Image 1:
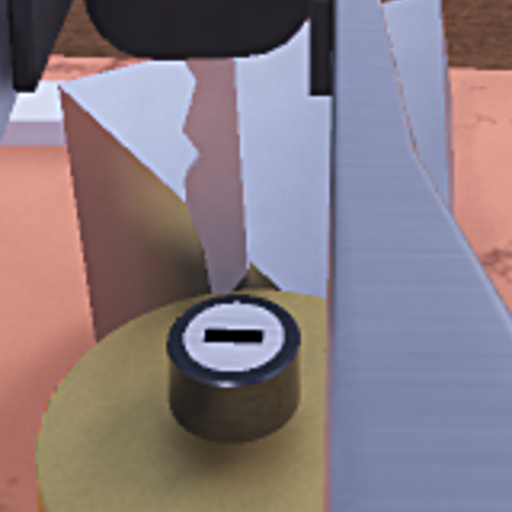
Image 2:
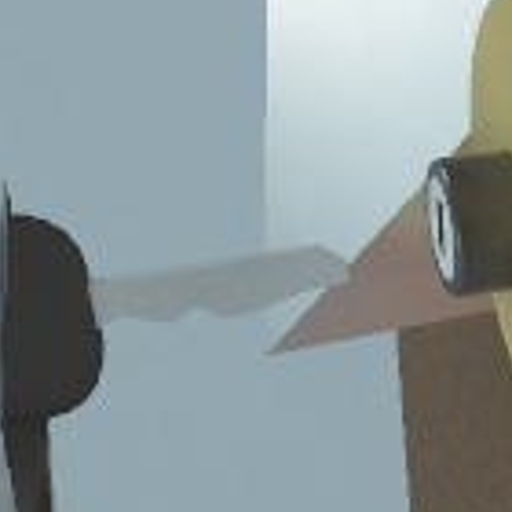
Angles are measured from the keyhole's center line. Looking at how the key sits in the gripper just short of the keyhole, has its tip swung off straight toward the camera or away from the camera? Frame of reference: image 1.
Its tip has swung 4.8° toward the camera.
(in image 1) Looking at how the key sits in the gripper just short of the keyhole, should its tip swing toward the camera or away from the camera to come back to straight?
Its tip should swing 4.8° away from the camera.
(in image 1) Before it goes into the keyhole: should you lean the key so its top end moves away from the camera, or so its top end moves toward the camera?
toward
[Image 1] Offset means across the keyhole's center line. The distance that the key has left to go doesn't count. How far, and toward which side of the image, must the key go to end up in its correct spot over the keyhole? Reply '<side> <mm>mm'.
right 1mm
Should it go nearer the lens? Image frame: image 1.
No
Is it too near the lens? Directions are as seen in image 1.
Yes
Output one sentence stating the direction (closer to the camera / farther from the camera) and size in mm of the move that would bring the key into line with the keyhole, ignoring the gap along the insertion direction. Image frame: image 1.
Move it 7 mm farther from the camera.
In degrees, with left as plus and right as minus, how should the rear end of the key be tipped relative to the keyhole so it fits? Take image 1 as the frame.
-2.9°
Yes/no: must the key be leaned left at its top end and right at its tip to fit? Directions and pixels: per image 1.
no
